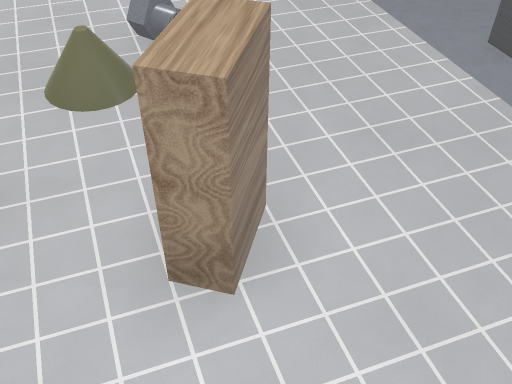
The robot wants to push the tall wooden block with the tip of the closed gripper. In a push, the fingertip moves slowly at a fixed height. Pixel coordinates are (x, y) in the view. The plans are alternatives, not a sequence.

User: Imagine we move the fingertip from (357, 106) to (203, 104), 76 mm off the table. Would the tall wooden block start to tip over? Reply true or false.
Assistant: true

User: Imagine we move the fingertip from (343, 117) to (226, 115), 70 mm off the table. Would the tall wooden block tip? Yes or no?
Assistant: Yes
